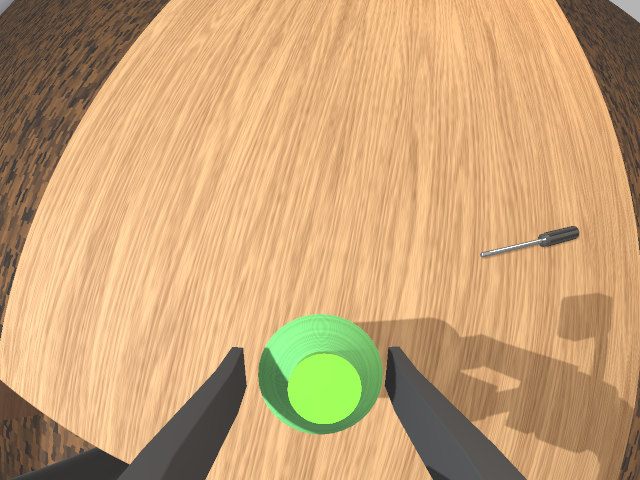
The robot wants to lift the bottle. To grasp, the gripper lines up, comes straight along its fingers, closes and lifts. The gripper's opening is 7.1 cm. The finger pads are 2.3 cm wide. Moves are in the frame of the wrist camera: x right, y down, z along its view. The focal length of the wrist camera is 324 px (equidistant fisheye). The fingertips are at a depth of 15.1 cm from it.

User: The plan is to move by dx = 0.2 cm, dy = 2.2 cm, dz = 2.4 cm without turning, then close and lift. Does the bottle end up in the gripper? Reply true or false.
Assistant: true
